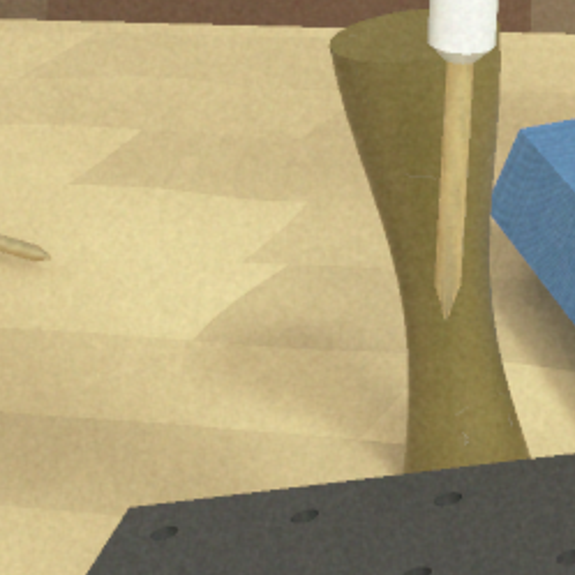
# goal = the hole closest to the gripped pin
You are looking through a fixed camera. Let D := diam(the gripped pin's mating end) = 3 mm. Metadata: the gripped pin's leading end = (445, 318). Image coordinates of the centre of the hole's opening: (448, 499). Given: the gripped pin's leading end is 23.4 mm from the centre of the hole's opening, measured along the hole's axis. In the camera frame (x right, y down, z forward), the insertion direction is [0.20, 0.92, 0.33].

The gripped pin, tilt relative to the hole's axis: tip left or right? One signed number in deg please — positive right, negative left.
-15.3
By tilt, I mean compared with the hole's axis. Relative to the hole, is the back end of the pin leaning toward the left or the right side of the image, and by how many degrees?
Toward the right side, 15.3 degrees
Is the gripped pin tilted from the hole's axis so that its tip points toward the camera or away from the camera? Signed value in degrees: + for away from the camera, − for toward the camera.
4.5
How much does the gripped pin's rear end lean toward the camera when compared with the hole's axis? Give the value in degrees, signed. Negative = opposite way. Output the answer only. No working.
4.5
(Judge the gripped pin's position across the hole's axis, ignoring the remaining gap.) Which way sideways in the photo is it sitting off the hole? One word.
right
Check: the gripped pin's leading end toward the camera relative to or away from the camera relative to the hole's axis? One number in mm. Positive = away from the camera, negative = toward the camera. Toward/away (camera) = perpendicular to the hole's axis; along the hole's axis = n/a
-1.6
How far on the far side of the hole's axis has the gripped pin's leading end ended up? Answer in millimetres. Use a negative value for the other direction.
-1.6
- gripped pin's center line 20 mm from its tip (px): (454, 160)
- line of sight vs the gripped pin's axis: 65.2°
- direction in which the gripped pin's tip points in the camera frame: [-0.07, 0.93, 0.37]
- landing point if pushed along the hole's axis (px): (488, 494)
